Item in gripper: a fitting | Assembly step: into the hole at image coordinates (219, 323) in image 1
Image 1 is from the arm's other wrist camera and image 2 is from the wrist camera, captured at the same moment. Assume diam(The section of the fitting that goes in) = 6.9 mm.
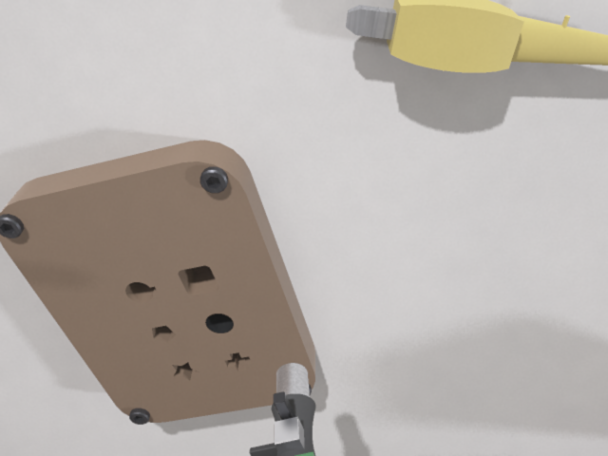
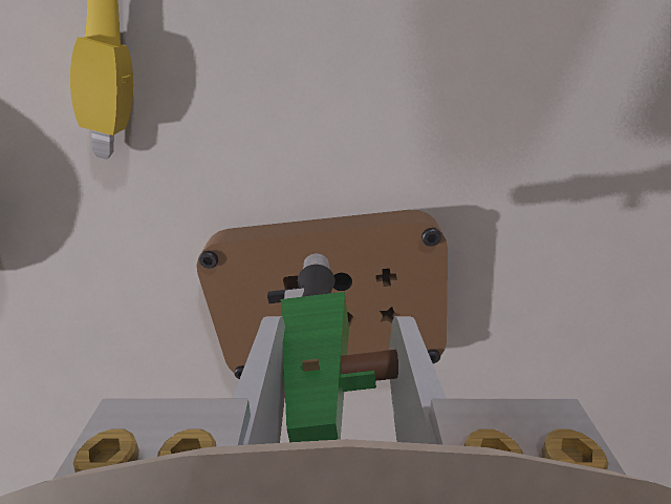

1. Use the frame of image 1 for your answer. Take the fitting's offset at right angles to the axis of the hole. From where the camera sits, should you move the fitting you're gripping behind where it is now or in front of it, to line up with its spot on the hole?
Behind

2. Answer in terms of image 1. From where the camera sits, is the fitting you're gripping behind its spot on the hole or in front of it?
In front

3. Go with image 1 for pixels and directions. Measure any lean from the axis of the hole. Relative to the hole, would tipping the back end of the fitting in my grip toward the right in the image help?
No

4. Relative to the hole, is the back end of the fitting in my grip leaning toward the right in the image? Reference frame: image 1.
Yes

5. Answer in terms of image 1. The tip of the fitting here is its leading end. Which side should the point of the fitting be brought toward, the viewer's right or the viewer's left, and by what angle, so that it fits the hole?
The viewer's right, 5°

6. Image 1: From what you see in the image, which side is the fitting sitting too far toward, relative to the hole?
The right

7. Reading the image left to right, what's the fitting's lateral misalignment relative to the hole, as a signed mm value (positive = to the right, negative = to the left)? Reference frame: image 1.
+18.7 mm
